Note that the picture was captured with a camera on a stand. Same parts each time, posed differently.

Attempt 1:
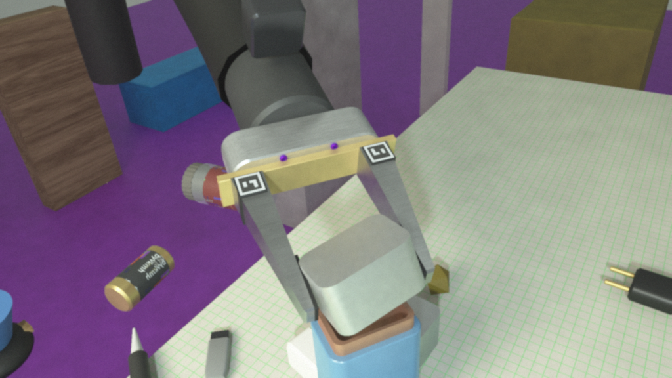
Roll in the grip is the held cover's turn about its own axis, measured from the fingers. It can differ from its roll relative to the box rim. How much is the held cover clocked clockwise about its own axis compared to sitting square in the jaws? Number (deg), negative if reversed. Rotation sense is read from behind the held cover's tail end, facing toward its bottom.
-5.9
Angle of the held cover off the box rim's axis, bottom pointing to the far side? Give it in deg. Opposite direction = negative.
-4.6
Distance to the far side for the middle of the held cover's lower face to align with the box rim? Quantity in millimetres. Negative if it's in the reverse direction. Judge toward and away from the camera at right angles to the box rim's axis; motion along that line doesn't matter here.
-1.7
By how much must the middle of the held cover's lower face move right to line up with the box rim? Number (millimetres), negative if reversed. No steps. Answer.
-4.1
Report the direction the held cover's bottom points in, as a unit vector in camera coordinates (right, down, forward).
[0.32, 0.84, 0.44]
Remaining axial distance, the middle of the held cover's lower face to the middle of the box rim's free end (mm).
10.7 mm

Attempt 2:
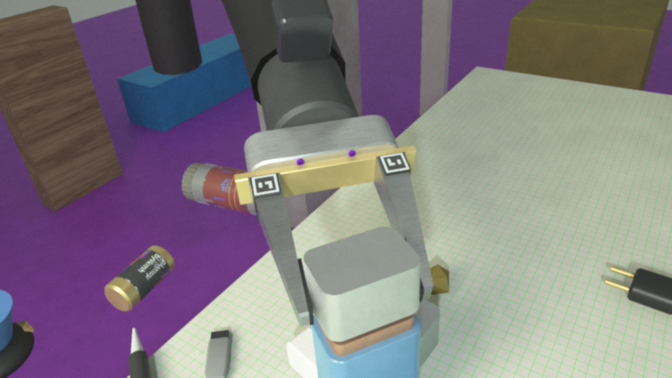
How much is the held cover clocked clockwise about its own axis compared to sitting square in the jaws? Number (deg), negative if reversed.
-10.7
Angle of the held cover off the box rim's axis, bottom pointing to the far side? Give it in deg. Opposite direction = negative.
-0.4
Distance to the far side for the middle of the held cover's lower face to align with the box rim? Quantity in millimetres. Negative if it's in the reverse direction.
0.3
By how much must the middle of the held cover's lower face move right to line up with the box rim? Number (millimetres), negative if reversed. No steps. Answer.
0.5
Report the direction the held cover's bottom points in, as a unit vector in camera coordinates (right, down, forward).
[0.06, 0.84, 0.53]
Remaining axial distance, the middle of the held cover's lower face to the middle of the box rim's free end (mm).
6.2 mm

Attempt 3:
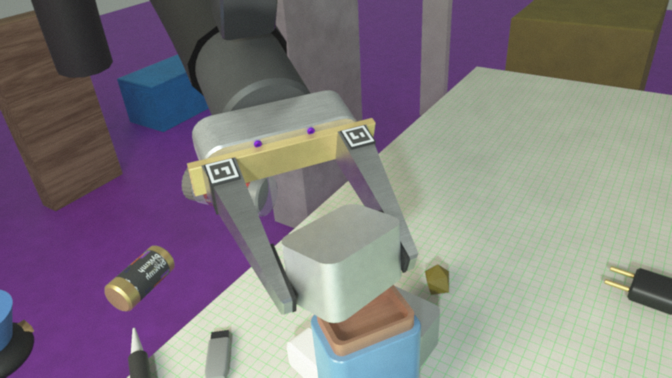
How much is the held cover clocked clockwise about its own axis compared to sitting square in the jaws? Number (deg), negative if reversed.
-23.6
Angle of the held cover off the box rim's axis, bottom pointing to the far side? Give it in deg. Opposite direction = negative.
-8.8
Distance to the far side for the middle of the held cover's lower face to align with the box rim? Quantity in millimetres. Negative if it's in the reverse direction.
5.1
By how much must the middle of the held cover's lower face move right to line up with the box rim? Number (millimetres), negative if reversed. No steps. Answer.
9.3
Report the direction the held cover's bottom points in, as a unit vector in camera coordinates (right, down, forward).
[0.07, 0.91, 0.40]
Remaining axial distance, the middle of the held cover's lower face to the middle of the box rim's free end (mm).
25.1 mm
